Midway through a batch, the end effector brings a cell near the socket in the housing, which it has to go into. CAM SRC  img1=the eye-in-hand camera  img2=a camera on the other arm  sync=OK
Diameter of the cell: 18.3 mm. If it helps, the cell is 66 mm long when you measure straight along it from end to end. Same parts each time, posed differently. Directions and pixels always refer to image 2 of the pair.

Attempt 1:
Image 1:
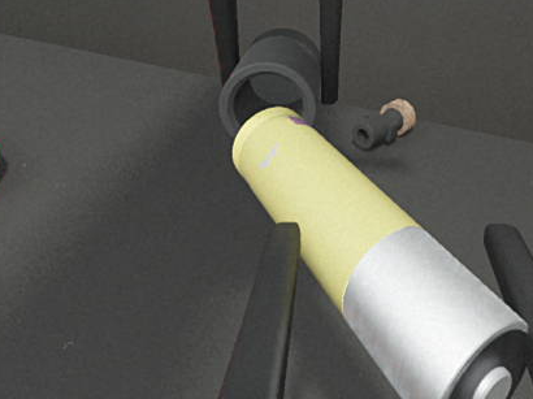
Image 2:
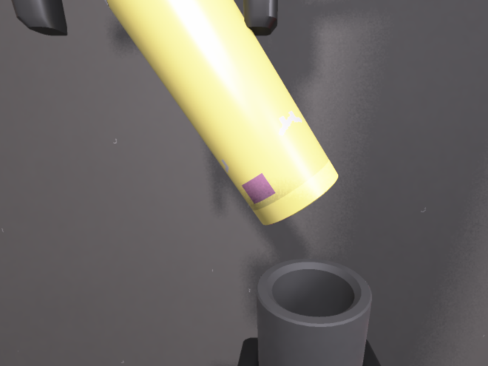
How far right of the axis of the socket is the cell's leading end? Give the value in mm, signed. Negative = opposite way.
-3.7

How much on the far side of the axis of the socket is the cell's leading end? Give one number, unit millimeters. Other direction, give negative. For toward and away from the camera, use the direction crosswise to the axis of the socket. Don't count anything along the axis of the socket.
-2.1
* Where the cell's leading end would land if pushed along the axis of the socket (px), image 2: [297, 289]
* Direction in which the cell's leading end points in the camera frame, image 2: [0.55, 0.80, 0.23]

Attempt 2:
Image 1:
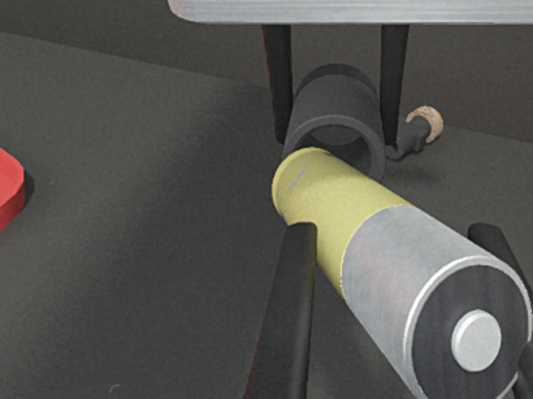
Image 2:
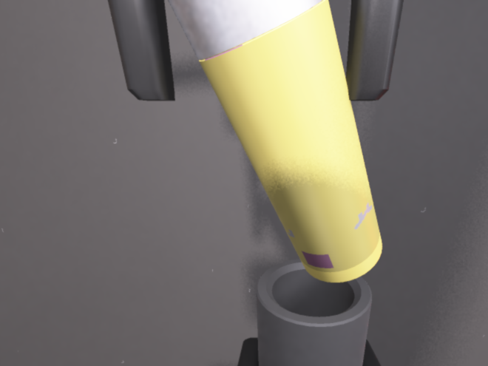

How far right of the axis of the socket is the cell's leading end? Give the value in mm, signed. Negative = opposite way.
5.7

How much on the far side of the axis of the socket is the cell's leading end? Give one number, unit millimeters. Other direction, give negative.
1.4
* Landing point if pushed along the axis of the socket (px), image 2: [337, 284]
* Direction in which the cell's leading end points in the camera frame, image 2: [0.37, 0.71, 0.60]

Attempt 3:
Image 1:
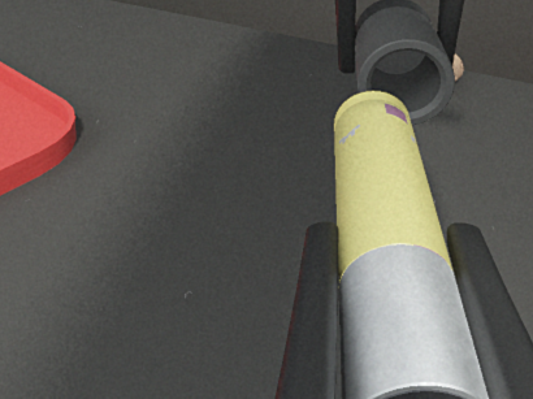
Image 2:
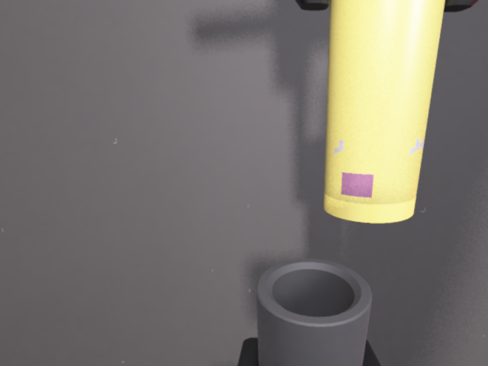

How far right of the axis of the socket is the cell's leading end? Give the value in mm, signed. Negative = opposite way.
10.5
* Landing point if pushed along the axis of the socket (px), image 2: [357, 285]
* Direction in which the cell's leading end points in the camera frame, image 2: [0.03, 0.94, 0.35]

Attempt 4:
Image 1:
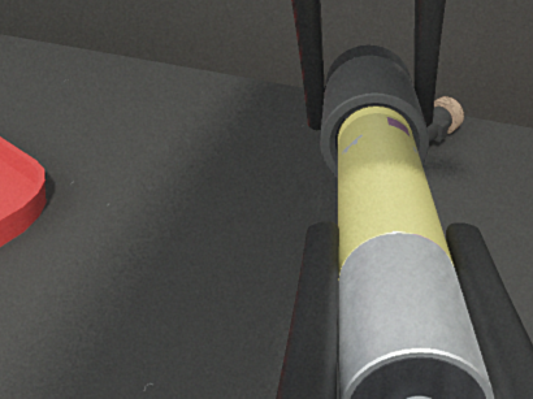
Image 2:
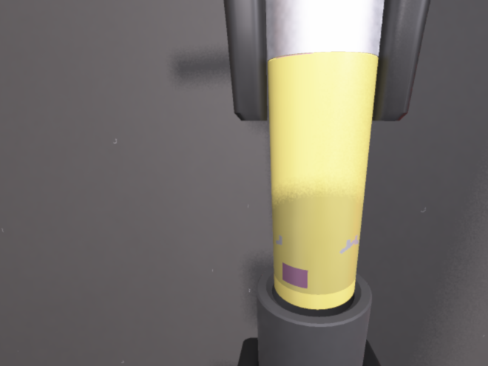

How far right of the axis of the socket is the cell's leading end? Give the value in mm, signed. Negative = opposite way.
0.2

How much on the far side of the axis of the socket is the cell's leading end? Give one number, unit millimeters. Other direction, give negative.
-1.9
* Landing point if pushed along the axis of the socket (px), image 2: [313, 289]
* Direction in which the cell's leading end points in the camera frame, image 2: [0.02, 0.92, 0.39]

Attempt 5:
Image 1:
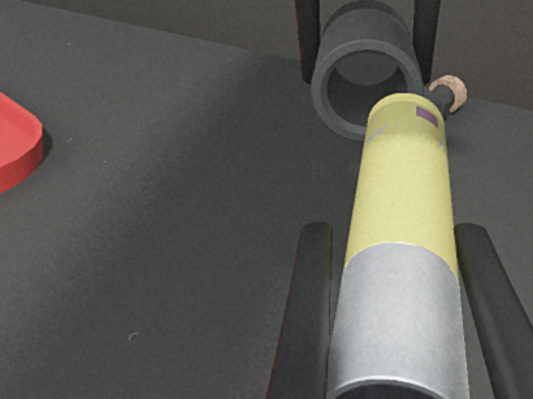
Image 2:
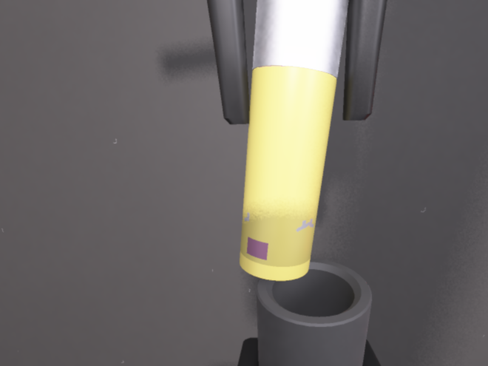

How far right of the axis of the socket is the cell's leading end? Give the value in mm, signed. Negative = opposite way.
-9.9

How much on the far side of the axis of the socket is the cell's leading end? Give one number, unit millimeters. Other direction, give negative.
7.3
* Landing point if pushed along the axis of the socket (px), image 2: [274, 268]
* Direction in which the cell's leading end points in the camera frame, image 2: [-0.10, 0.95, 0.29]
